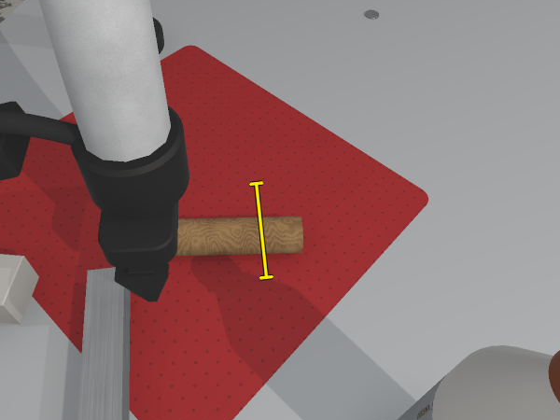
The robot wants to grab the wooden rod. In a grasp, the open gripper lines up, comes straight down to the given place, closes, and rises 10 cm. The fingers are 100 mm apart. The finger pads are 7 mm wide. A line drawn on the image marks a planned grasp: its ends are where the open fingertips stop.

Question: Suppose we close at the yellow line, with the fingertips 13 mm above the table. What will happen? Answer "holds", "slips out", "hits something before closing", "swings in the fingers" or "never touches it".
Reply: holds
